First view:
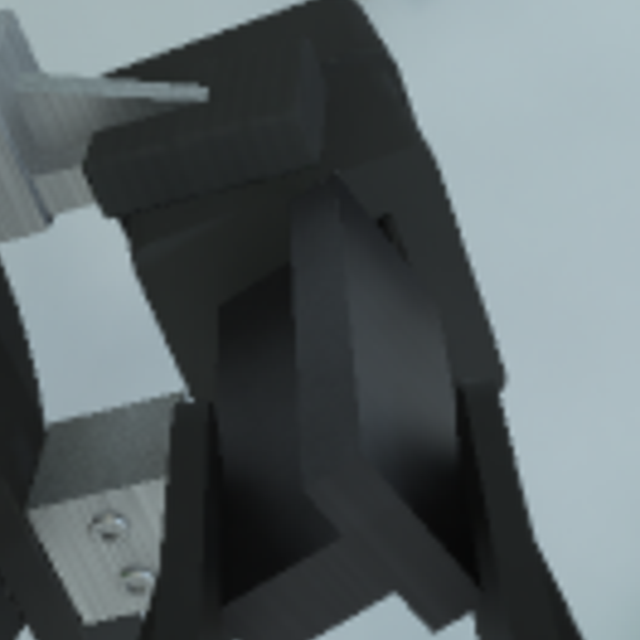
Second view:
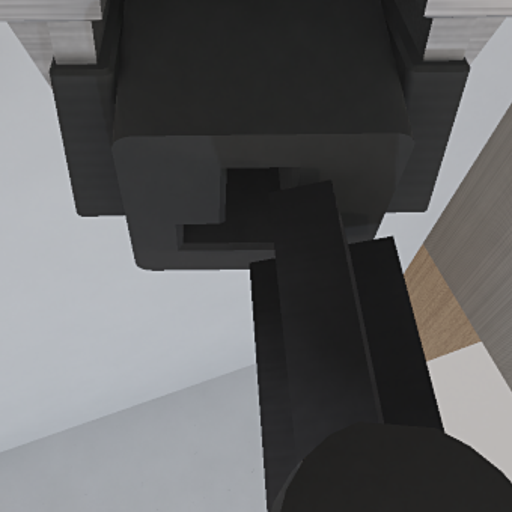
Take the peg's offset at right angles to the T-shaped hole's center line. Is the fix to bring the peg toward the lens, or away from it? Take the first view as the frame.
Away from the lens, 7 mm.
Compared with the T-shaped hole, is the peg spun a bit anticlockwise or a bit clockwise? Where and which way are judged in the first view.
anticlockwise
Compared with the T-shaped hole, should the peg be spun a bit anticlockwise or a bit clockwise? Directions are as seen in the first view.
clockwise
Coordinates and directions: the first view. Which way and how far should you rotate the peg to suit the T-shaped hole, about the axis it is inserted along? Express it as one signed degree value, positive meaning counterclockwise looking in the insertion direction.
-17°
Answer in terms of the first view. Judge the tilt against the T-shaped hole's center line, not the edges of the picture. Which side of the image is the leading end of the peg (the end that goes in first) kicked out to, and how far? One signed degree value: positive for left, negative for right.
-9°
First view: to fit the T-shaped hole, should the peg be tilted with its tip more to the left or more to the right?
left
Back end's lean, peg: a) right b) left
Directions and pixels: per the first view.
b
